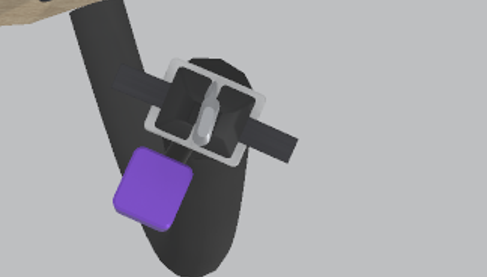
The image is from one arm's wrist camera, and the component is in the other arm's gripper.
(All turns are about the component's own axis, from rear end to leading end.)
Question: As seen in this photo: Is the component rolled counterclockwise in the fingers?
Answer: yes
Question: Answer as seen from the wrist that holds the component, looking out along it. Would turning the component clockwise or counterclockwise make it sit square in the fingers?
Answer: counterclockwise
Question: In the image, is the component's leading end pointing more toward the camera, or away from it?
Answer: toward
